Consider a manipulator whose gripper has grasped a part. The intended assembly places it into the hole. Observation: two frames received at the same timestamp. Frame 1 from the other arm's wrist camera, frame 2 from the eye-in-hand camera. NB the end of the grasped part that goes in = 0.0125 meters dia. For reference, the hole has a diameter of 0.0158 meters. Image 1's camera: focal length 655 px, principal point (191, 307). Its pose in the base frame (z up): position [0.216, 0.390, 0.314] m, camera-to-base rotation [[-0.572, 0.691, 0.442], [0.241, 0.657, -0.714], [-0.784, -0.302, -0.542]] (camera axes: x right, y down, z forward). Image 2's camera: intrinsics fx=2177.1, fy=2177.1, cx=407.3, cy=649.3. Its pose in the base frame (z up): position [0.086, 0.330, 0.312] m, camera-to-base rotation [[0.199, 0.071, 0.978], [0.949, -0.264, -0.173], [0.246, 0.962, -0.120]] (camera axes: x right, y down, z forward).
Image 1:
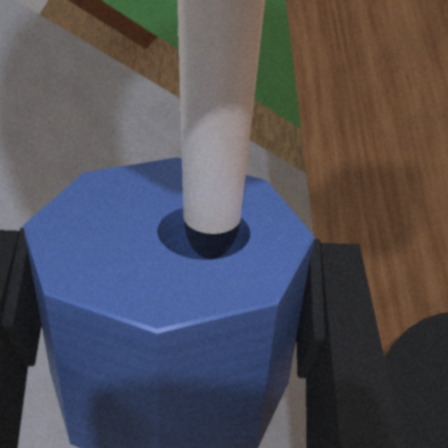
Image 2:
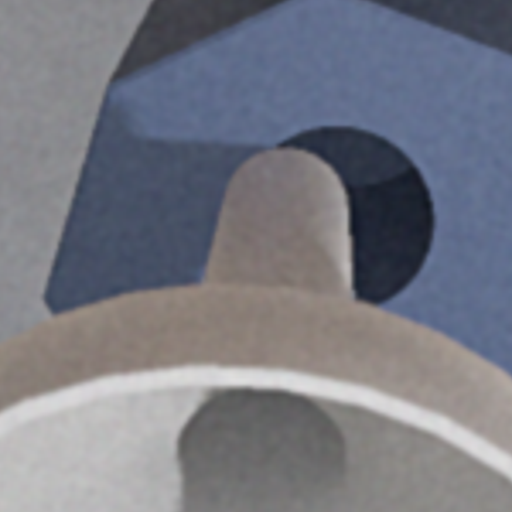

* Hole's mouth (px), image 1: (203, 231)
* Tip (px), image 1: (212, 215)
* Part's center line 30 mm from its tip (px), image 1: (219, 44)
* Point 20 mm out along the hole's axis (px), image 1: (208, 121)
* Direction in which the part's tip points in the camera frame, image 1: [-0.01, 0.71, 0.70]
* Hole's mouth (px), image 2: (338, 221)
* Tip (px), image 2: (285, 208)
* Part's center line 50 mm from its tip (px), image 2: (261, 471)
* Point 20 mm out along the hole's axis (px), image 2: (324, 308)
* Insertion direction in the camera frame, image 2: [0.02, -0.49, 0.87]
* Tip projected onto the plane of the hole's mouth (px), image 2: (286, 207)
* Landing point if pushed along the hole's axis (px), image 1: (212, 217)

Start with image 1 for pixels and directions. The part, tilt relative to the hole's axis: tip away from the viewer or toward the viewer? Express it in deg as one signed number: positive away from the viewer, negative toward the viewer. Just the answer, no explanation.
2

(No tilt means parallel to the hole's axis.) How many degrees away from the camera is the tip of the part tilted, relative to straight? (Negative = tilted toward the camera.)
2°

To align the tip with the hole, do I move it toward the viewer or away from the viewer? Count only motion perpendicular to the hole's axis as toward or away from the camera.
Toward
